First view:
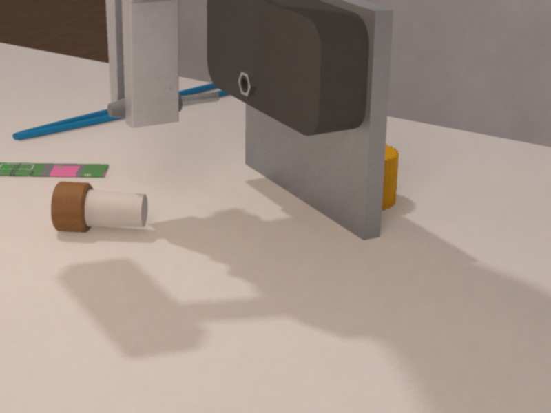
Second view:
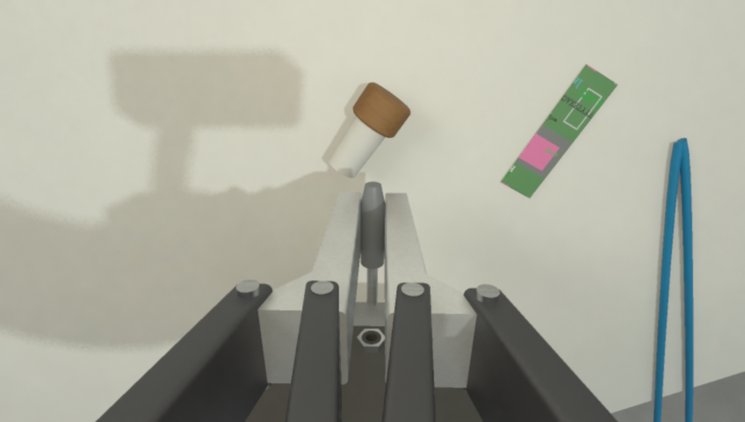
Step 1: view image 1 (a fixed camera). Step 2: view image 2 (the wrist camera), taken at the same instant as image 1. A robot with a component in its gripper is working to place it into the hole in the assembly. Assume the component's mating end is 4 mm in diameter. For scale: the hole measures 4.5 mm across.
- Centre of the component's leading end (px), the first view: (218, 96)
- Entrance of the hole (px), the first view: (244, 83)
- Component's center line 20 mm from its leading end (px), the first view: (173, 102)
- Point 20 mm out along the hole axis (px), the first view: (200, 89)
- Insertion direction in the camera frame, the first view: [0.87, -0.16, 0.46]
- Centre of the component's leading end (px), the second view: (371, 304)
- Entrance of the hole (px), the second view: (371, 337)
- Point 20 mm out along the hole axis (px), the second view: (371, 292)
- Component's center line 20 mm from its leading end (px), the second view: (372, 257)
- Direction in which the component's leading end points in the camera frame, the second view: [-0.01, 0.91, 0.42]
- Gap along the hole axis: 1.2 cm
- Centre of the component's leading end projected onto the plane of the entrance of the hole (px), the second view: (371, 330)
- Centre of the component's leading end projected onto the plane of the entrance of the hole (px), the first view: (244, 93)

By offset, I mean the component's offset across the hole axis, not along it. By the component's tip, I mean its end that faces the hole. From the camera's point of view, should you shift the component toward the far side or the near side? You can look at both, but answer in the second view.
The near side

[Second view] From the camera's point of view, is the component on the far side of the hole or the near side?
The far side
